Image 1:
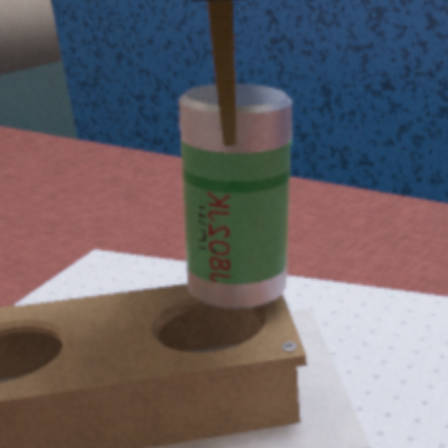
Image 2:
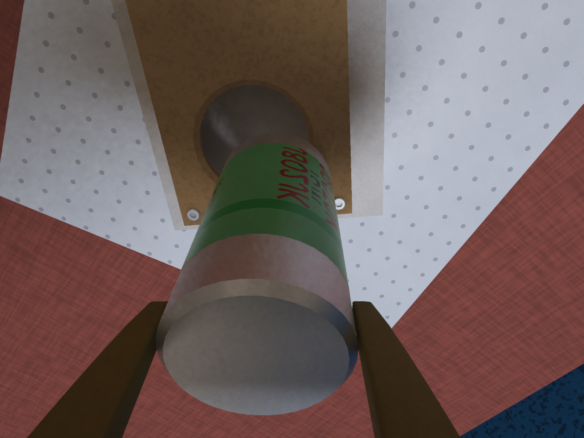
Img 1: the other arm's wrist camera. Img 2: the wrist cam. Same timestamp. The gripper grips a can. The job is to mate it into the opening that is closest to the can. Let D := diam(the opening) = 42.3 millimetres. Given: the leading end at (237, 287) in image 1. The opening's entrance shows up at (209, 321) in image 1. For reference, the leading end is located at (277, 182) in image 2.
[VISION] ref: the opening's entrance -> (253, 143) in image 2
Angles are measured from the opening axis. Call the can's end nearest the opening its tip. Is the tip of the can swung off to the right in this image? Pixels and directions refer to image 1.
No.
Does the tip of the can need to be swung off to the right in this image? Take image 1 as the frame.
Yes.
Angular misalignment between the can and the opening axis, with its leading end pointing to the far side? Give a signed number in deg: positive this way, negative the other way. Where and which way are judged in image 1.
-0.2
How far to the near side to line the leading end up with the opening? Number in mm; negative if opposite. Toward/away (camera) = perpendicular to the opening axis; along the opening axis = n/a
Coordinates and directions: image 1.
8.7
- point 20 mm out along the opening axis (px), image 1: (203, 277)
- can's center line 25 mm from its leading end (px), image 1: (236, 231)
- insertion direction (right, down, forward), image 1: [0.05, 0.88, 0.47]
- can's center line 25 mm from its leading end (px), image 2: (273, 218)
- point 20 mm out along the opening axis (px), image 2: (246, 160)
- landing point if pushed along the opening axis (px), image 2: (278, 174)
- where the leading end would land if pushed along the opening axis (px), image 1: (239, 307)
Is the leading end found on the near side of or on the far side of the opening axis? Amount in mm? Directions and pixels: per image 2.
9.1 mm to the far side
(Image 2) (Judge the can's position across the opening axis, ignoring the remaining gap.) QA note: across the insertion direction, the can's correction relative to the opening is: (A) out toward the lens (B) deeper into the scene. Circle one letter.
A
